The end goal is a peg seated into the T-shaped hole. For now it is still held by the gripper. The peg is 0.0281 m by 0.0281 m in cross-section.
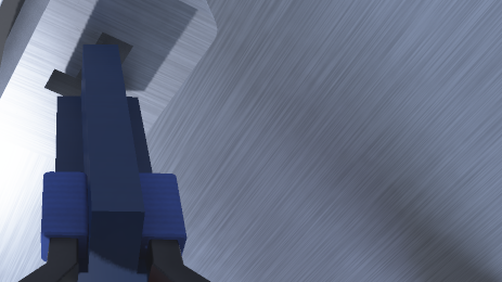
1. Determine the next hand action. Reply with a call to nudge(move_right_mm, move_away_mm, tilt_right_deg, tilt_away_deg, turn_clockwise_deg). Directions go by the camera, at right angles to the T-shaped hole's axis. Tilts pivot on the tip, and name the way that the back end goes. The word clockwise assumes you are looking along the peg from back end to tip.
nudge(0.1, 0.1, -1, 2, 25)
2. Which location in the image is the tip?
(98, 81)
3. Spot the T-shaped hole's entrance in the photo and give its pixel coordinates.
(97, 72)
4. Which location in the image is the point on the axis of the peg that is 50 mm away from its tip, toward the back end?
(106, 173)
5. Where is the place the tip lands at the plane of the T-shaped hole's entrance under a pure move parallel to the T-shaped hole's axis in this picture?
(97, 72)
